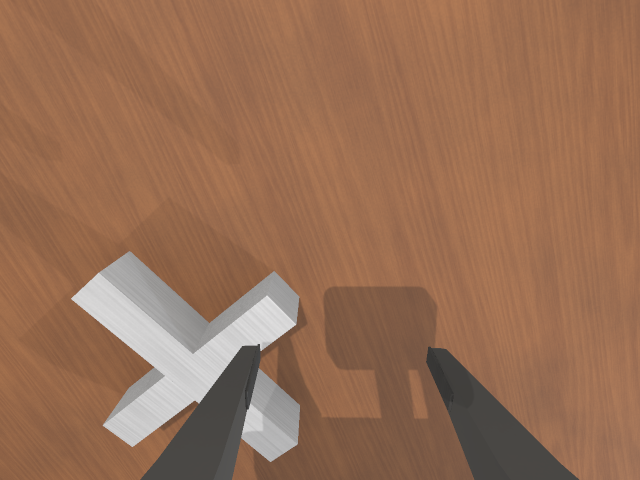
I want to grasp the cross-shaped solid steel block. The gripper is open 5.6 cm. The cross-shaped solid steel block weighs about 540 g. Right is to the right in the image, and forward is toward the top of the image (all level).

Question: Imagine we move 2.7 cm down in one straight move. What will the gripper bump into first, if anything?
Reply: The cross-shaped solid steel block

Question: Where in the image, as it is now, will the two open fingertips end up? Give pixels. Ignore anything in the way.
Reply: [270, 310] and [407, 312]

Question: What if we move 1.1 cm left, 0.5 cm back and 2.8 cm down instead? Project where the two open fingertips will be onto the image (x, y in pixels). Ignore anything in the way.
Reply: [244, 319] and [379, 321]

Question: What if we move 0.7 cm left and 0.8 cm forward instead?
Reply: [237, 330] and [408, 332]

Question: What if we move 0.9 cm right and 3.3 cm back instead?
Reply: [289, 426] and [441, 428]

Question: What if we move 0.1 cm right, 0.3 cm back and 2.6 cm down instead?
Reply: [273, 318] and [410, 320]

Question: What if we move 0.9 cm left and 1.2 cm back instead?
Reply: [235, 382] and [397, 384]
